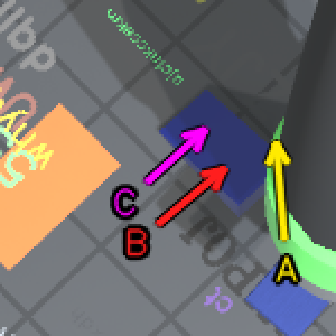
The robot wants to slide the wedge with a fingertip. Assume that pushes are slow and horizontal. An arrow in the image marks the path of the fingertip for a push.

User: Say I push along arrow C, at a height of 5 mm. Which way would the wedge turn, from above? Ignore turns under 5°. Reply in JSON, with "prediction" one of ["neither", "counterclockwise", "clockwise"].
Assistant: {"prediction": "clockwise"}
